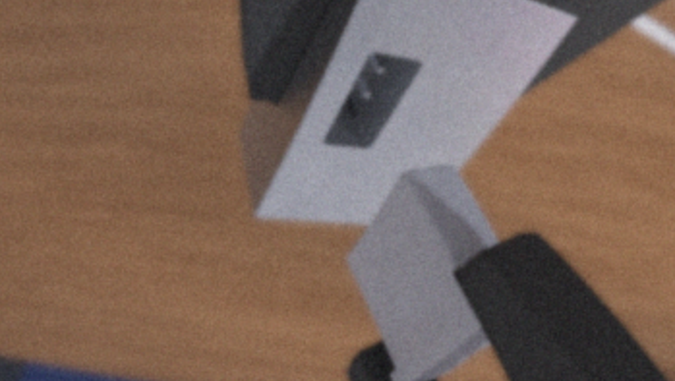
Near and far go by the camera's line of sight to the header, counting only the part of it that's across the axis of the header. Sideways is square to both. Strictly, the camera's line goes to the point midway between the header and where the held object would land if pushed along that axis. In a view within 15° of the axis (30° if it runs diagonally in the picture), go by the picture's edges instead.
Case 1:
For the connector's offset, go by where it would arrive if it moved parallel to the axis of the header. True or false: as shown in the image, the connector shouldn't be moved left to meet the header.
True

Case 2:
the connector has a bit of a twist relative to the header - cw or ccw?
ccw

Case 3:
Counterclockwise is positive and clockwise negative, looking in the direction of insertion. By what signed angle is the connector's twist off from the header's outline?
+3°

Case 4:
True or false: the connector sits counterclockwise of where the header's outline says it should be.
True.

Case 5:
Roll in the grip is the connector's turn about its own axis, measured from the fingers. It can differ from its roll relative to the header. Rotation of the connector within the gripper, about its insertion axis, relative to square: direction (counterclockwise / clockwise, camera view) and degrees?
counterclockwise, 3°

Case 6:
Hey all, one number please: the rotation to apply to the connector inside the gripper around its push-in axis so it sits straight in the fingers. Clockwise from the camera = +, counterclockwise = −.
3°

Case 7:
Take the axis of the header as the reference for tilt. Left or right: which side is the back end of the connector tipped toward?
Right

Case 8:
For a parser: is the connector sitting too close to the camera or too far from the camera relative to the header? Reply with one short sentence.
It is too close to the camera.
